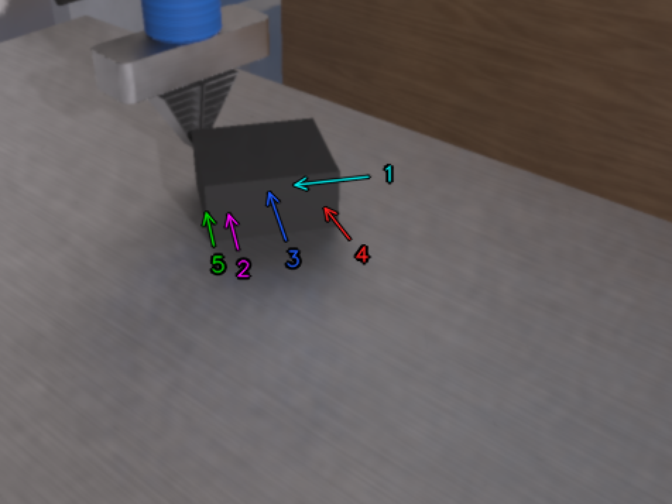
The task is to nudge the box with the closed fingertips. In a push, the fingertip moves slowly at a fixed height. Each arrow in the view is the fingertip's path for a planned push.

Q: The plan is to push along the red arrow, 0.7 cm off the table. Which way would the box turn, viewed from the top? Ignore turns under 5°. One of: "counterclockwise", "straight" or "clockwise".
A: counterclockwise
